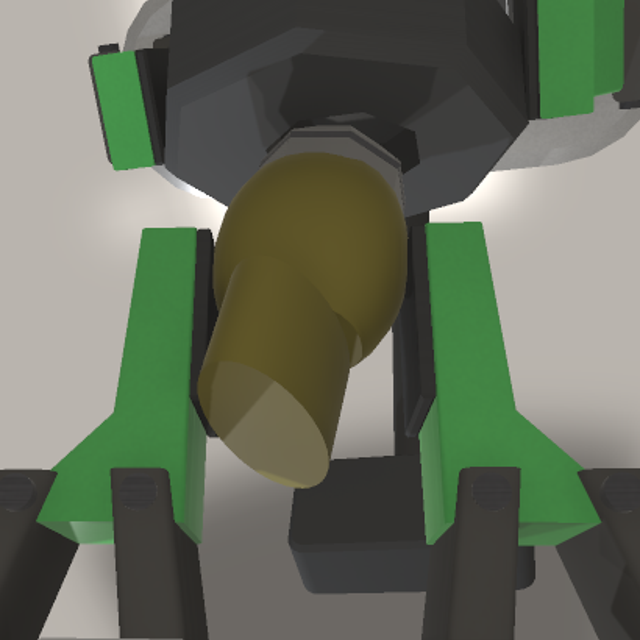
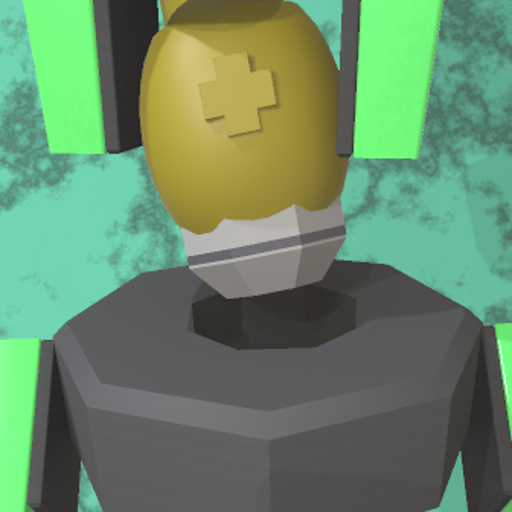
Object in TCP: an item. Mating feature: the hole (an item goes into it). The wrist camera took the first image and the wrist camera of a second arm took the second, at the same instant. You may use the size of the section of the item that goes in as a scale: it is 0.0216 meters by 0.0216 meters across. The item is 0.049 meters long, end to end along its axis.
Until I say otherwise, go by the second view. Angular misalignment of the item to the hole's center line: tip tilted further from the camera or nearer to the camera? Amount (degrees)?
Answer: 16° nearer
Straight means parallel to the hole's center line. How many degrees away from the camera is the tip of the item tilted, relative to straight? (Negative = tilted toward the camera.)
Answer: -16°
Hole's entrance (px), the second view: [274, 313]
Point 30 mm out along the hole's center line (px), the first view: [345, 331]
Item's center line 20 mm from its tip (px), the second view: [247, 140]
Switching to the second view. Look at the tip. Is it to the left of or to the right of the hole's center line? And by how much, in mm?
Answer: 0.0 mm
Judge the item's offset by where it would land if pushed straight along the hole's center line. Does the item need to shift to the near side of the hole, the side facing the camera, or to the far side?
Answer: near
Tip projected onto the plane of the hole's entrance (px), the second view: [274, 303]
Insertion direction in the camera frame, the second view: [0.04, 0.85, 0.53]
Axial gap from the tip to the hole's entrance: 2.3 mm
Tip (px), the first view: [340, 157]
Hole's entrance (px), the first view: [343, 156]
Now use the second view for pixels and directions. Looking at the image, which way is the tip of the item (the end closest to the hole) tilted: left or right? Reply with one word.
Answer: right
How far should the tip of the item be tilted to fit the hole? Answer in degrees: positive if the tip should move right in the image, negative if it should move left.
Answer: -9°
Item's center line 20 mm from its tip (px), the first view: [313, 257]
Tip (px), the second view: [274, 288]
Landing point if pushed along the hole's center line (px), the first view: [339, 144]
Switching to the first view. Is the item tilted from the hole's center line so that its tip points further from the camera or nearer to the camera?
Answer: Further
